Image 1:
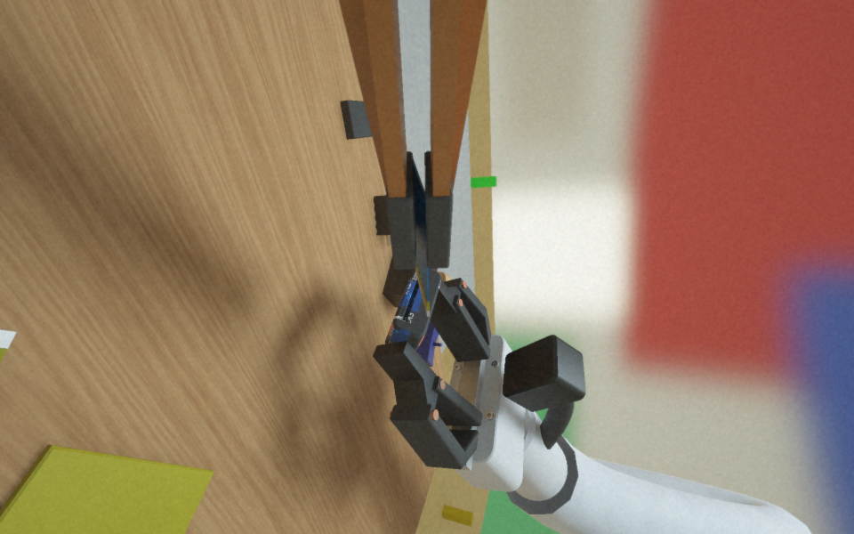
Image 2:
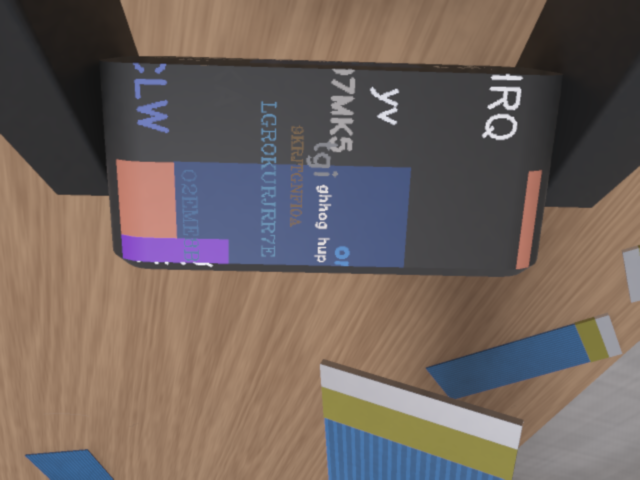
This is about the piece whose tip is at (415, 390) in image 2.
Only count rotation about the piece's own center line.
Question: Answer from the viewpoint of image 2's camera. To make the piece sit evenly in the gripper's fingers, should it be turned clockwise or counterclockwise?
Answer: Counterclockwise
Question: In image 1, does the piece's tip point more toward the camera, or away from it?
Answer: Away
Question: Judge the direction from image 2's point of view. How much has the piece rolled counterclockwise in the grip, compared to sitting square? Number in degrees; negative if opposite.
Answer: -10.9
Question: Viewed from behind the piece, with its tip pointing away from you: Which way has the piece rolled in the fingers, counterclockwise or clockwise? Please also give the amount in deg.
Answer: Counterclockwise, 10.9°
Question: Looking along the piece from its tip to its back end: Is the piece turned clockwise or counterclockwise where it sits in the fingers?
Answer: Clockwise
